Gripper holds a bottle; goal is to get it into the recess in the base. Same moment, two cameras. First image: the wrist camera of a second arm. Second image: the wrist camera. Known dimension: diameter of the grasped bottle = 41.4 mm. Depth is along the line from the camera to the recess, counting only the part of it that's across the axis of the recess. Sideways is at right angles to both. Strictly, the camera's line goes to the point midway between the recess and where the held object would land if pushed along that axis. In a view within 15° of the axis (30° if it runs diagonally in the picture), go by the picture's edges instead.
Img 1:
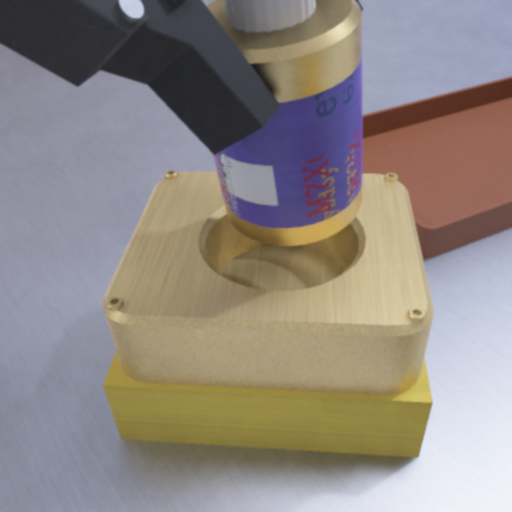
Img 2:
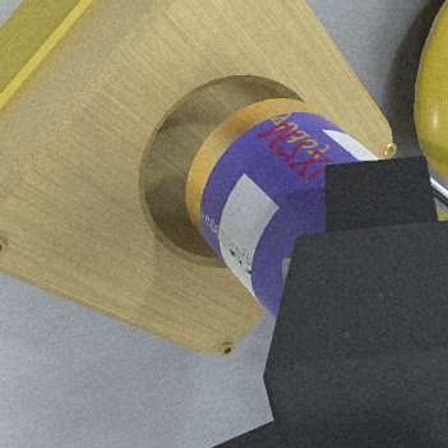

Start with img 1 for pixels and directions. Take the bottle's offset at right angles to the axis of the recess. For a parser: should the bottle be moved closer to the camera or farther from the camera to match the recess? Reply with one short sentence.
It should be moved closer to the camera.

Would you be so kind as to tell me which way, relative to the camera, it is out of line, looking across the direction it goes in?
Away from the camera

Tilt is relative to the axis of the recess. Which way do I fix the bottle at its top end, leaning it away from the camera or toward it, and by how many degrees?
Away from the camera, 7°

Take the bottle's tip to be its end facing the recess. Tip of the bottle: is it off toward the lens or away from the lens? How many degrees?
Away from the lens, 7°

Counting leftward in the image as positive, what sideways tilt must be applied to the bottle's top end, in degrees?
-5°

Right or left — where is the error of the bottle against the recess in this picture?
Right
